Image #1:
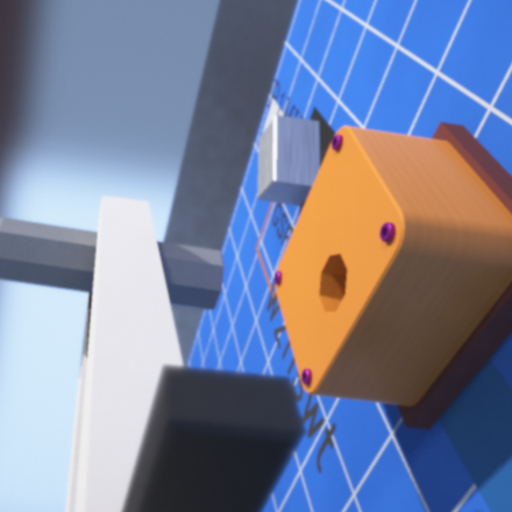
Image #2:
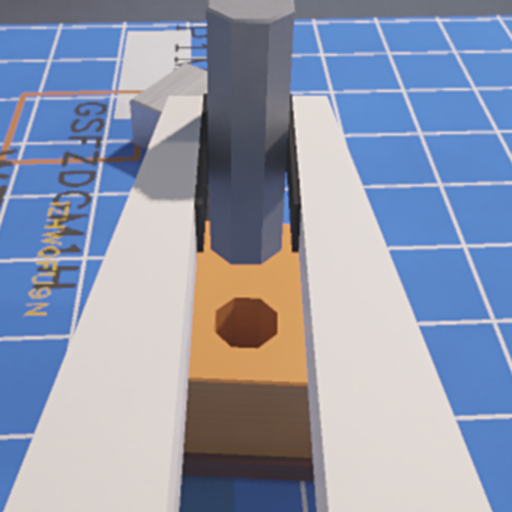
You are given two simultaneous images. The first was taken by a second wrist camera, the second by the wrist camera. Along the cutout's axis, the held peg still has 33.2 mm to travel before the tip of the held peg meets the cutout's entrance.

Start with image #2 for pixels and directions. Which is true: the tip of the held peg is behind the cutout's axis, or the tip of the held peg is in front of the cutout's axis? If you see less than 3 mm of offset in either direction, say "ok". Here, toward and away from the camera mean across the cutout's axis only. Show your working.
Image #2: tip at [245, 241], cutout at [246, 322]
Image #1: tip at [215, 281], cutout at [332, 282]
Let g be the gap along the axis, d the offset away from image #2's camera, and s the offset to the right in image #2
s ≈ -0.2 mm
In image #2 it looks 16.8 mm out along the axis: 0.64 g + 0.77 d = 16.8
In image #1 it looks 28.2 mm out along the axis: 0.91 g + 0.34 d - 0.25 s = 28.2
Solving: g = 33.0 mm, d = -5.6 mm
Final answer: in front
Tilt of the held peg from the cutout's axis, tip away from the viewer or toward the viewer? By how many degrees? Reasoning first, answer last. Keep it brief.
If it were straight, the held peg would be seen about 45° from end-on
It's seen about 47° from end-on
Its tail end leans 47 - 45 = 2° away from the viewer, so its tip points toward the viewer
Final answer: toward, 2°
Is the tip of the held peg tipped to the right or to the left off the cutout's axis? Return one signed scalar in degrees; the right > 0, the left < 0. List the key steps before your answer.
Tip at [245, 241]
50 mm back along its center line: [249, 34]
If it were straight, that would be at [247, 37]
The difference has a component of 2.5 px to the right
At about 5.62 px/mm, that's 2.5 / 5.62 = 0.4 mm
Its tail end leans asin(0.4 / 50) = 0° that way
Final answer: 0
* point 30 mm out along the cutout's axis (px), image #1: [224, 268]
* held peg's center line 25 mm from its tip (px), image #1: [120, 266]
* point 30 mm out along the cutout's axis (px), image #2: [246, 233]
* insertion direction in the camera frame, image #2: [-0.01, 0.82, 0.58]
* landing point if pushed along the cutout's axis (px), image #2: [245, 340]
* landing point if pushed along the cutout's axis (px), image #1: [338, 297]
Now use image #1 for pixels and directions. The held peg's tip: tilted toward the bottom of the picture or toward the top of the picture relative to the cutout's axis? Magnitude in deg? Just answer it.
down, 1°
